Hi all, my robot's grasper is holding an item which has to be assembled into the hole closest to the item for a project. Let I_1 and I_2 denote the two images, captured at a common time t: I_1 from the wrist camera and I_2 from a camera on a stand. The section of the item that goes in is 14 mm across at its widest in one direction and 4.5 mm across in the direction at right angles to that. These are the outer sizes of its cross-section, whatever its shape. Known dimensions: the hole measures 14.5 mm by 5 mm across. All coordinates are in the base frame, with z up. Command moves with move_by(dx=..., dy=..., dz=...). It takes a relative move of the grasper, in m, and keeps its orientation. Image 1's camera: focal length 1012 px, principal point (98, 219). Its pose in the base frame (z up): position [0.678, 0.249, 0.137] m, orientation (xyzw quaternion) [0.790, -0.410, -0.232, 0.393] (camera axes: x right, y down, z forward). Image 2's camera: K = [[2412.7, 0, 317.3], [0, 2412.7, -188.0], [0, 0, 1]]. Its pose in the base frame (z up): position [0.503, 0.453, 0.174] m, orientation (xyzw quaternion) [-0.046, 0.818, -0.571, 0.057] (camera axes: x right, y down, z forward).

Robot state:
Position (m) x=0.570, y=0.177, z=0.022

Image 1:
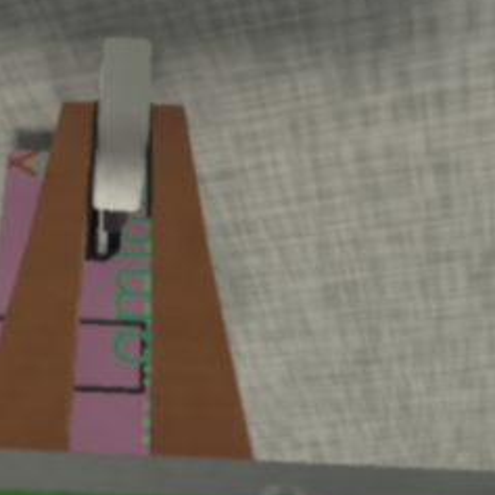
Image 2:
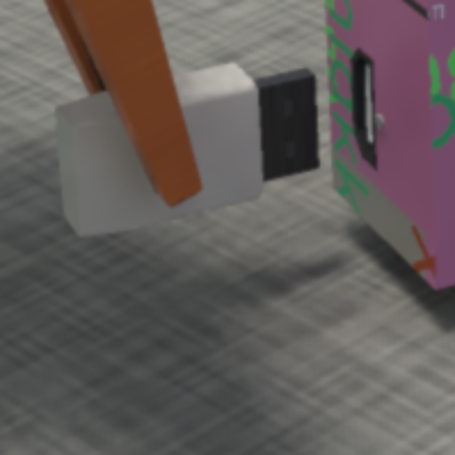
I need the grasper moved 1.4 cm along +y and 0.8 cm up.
move_by(dx=0.000, dy=0.014, dz=0.008)
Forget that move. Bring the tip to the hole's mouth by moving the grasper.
move_by(dx=-0.007, dy=-0.002, dz=0.001)
